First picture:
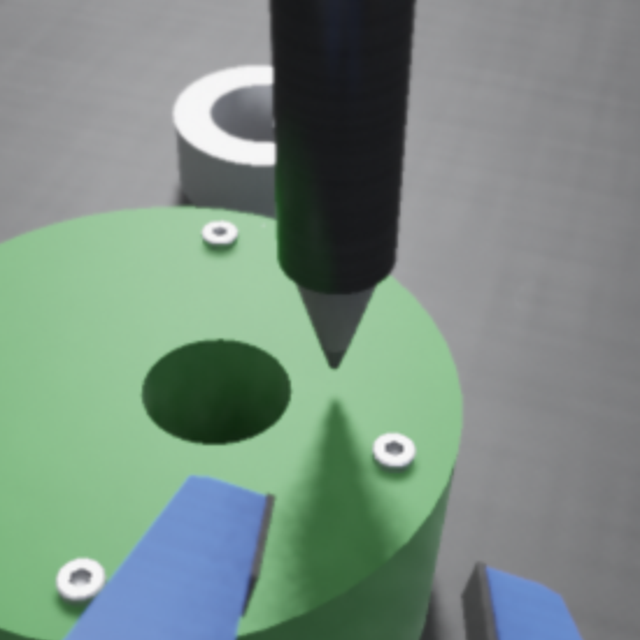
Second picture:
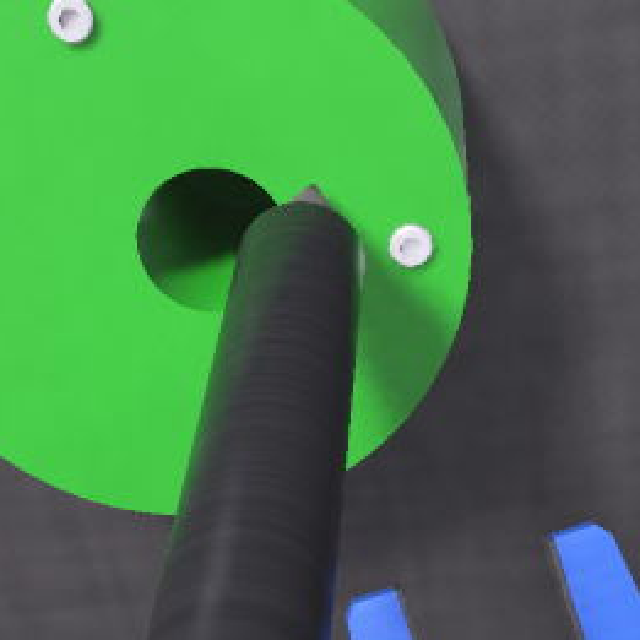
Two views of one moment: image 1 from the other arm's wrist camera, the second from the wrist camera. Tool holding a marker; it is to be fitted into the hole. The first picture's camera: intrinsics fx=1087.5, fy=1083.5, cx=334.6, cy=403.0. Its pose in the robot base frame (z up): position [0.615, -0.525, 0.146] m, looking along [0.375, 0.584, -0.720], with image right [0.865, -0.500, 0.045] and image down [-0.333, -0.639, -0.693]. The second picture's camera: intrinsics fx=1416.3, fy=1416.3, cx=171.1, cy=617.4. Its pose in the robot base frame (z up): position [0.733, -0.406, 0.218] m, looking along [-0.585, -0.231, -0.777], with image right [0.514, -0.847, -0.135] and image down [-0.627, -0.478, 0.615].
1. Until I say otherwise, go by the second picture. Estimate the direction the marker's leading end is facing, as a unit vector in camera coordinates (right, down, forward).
[0.14, -0.65, 0.75]

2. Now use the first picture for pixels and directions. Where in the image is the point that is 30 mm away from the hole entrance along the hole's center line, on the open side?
(208, 208)

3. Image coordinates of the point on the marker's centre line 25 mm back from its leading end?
(337, 219)

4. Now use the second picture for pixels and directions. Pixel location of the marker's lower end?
(312, 189)

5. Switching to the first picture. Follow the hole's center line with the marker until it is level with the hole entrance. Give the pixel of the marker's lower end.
(333, 383)

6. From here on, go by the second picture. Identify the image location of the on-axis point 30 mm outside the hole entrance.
(182, 347)

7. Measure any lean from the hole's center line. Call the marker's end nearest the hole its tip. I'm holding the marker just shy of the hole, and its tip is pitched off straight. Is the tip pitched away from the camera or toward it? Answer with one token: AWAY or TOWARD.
TOWARD

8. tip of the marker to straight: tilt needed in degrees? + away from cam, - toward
+3°

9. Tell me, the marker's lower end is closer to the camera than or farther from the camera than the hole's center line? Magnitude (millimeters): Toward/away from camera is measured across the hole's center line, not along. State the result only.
11.2 mm closer

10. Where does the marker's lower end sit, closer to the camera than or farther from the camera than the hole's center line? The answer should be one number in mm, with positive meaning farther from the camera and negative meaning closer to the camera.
-11.2

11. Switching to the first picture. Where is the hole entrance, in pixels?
(216, 389)

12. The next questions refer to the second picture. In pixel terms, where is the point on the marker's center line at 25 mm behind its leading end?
(297, 283)

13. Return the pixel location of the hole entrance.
(212, 242)

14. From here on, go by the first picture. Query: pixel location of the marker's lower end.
(334, 366)

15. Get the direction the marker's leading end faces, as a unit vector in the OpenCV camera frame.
[-0.02, 0.67, 0.74]

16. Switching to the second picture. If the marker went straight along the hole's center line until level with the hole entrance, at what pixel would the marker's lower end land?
(314, 179)

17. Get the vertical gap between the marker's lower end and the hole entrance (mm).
3.4

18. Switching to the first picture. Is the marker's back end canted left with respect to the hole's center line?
Yes

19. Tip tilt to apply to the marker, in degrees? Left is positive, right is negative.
+2°
